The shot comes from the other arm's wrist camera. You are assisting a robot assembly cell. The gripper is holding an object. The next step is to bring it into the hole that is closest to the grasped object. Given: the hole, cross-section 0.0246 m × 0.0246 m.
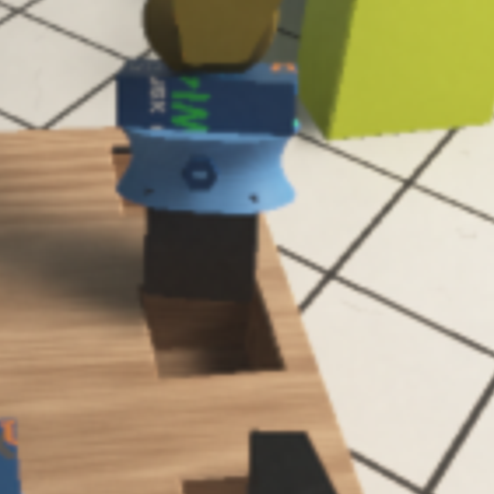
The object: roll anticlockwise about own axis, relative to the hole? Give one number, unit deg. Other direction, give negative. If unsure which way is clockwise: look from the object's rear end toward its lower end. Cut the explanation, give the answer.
-17.6
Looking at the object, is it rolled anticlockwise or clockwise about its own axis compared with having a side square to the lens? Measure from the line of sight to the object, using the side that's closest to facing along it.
Clockwise
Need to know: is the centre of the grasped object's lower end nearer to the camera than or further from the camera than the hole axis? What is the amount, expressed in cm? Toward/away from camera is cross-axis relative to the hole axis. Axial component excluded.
0.83 cm further
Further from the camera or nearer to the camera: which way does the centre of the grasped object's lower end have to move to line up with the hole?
Nearer
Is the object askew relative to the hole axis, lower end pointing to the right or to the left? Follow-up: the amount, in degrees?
5.1° right
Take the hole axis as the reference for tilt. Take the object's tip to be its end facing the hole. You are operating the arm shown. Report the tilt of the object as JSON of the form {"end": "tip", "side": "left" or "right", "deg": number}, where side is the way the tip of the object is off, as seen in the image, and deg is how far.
{"end": "tip", "side": "right", "deg": 5.1}
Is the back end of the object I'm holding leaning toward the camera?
No.
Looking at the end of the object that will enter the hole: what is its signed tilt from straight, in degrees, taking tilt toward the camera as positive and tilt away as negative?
20.3°
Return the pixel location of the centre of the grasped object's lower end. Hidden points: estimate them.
(202, 279)
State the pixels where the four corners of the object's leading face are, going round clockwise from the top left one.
(159, 257), (255, 264), (249, 303), (146, 295)
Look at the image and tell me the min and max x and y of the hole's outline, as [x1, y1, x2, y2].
[139, 280, 282, 377]
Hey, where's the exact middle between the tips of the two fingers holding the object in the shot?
(202, 29)
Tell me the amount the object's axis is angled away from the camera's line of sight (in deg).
67.2
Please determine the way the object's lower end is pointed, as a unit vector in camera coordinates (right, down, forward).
[-0.01, 0.97, 0.24]
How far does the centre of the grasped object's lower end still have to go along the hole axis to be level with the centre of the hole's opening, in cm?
0.47 cm
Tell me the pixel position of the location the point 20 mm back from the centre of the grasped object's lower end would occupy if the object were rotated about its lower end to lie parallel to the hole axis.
(211, 205)
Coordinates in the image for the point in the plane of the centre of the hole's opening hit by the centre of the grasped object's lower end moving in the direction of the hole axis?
(200, 295)
